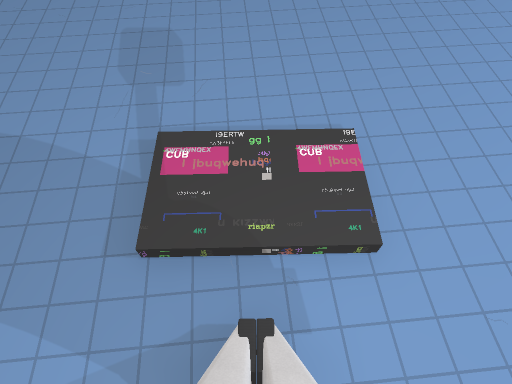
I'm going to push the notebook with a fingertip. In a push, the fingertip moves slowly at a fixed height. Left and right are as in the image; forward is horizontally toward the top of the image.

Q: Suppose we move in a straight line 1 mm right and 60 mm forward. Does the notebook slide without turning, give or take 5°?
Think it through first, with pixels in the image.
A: The push goes from (256, 330) to (258, 217).
In the image, it goes mostly up.
The center of mass is at (257, 186).
The push's line passes through the center of mass.
Pushing up, through the center of mass, slides it with almost no turn.
Answer: Yes
